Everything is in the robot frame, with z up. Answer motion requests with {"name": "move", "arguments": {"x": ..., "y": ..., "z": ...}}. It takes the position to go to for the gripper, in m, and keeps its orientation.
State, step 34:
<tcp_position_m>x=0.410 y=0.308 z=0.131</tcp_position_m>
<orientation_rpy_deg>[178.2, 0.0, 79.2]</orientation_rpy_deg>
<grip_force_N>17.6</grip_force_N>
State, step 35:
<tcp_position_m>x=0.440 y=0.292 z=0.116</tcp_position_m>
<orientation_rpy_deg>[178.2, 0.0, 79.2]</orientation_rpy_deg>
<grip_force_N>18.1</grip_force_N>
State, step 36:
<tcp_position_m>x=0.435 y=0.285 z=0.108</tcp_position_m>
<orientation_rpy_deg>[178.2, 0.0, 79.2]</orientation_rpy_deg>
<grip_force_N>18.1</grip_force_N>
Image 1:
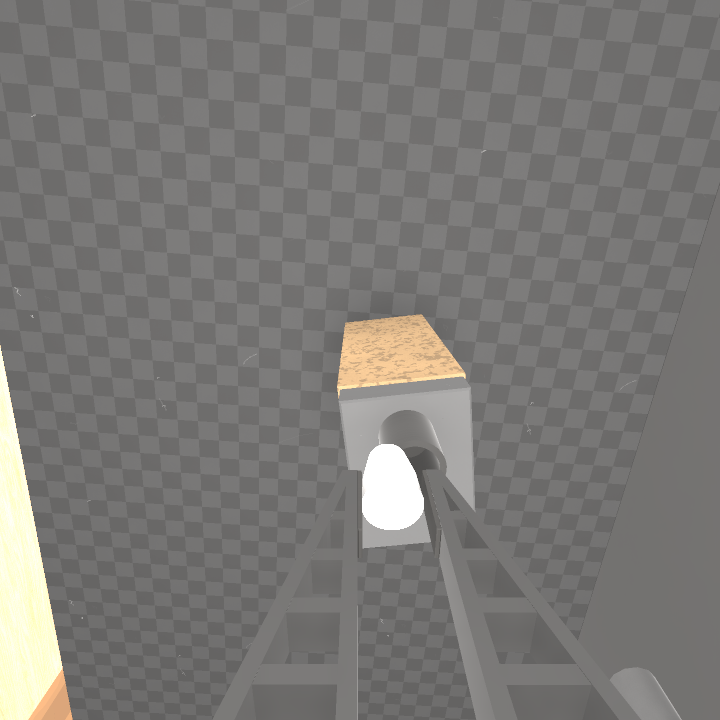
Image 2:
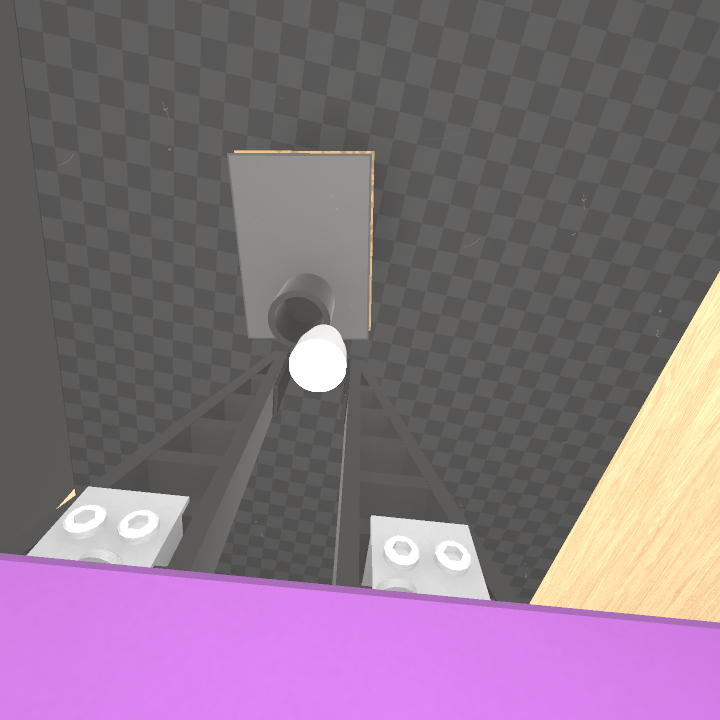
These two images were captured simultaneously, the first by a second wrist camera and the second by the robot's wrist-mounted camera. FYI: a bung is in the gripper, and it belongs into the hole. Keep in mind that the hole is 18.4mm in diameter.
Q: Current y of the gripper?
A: 0.285
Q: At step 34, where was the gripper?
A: x=0.410 y=0.308 z=0.131
